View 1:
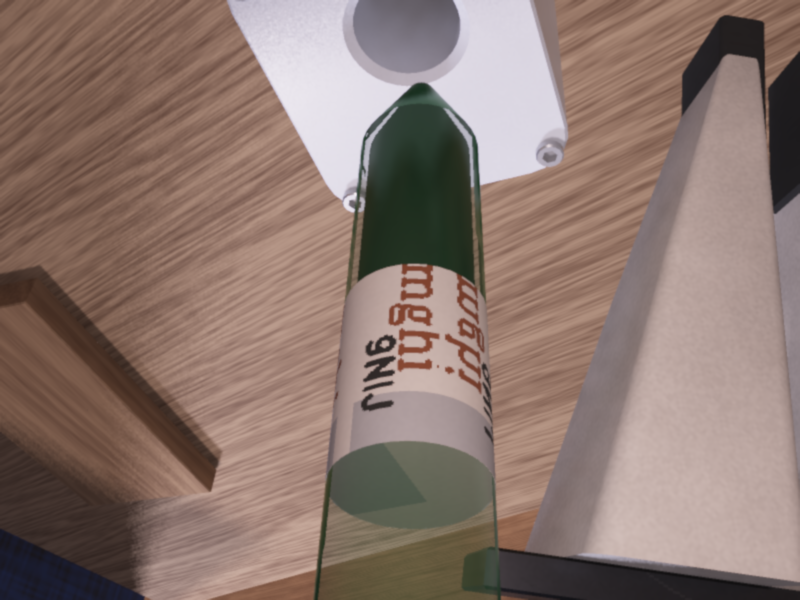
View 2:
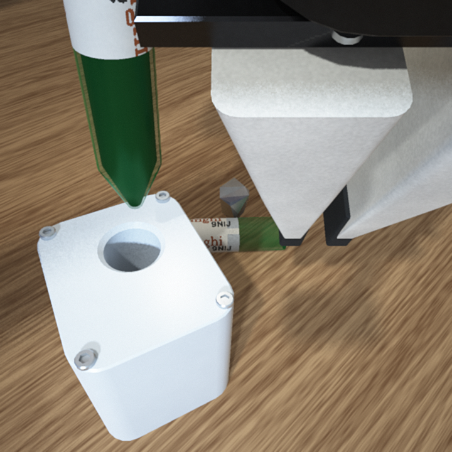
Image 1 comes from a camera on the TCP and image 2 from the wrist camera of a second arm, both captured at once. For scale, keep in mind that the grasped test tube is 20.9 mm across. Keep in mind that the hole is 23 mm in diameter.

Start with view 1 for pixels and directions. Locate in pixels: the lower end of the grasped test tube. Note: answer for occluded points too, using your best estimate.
(421, 94)
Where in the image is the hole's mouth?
(406, 31)
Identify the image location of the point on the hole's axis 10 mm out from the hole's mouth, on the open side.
(402, 57)
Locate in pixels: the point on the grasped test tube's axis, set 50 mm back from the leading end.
(416, 279)
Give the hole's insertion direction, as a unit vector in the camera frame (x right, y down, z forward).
[0.07, -0.75, 0.66]
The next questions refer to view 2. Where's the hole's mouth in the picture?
(131, 245)
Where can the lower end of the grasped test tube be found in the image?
(135, 204)
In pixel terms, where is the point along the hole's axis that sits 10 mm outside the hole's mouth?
(127, 228)
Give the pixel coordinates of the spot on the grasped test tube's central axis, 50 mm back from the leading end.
(117, 69)
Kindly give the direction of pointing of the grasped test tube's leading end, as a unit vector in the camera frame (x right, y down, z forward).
[-0.06, 0.70, 0.71]
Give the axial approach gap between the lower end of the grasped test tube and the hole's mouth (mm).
23 mm
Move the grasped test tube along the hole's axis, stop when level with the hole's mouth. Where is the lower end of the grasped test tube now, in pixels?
(143, 245)
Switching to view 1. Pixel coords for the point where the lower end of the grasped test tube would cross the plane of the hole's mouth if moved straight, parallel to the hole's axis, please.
(427, 32)
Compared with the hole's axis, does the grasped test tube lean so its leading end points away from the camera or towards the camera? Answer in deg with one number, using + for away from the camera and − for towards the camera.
1.1
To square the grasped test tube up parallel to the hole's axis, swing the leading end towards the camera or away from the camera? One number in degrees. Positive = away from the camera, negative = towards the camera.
-1.1
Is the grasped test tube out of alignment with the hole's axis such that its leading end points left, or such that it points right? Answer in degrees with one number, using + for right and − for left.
-2.1
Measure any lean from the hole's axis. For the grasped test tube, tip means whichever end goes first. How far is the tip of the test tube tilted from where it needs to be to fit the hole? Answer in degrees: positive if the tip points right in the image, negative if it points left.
-2.1°
